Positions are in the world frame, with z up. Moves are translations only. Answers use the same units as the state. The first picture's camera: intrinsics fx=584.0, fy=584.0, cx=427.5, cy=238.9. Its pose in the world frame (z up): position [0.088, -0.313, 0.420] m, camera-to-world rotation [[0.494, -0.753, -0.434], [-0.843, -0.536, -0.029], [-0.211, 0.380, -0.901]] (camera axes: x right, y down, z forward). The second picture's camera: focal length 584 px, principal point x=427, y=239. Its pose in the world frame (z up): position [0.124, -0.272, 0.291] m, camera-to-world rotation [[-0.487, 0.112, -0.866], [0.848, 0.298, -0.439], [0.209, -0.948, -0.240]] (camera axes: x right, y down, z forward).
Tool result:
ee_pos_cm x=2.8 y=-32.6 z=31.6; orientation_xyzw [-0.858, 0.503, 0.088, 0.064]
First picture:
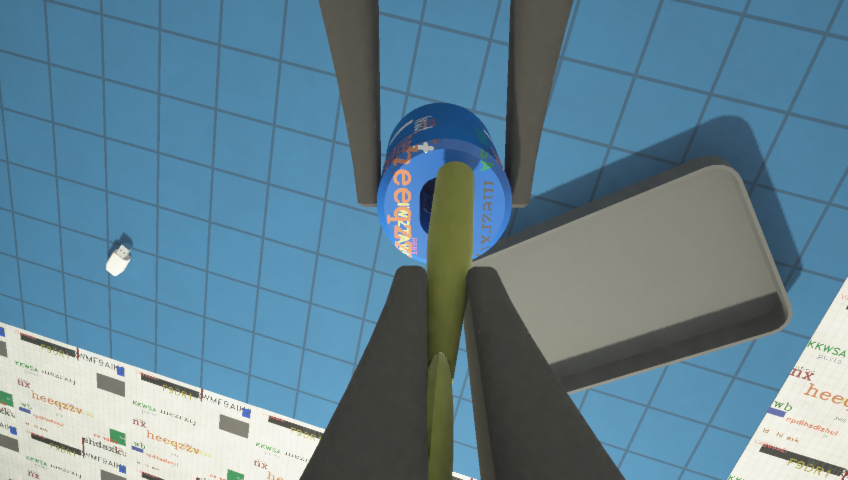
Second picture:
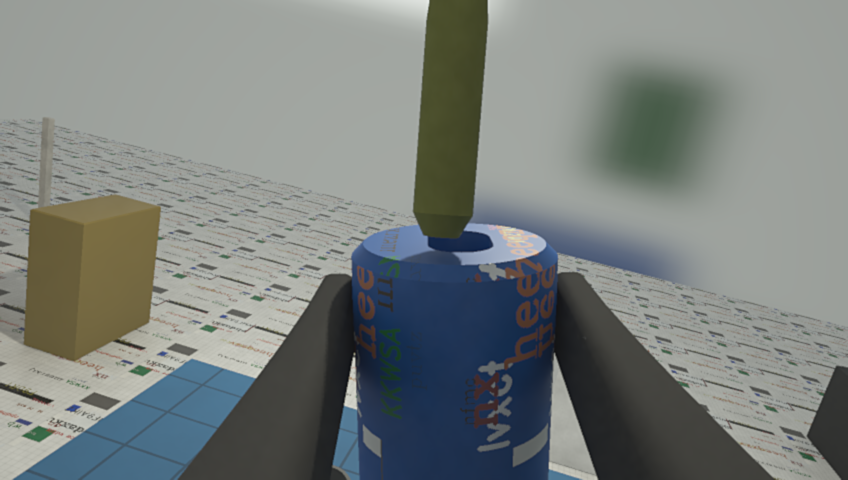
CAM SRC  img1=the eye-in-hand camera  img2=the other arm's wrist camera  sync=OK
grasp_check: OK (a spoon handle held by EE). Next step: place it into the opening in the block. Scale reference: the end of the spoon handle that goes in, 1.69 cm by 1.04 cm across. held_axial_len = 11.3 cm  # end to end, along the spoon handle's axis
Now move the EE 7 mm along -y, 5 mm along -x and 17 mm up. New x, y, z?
x=2.3 y=-33.3 z=33.3
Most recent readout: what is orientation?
[-0.858, 0.503, 0.088, 0.064]
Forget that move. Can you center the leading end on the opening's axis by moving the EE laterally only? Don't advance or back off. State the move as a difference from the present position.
x=-0.9 y=-0.1 z=0.1
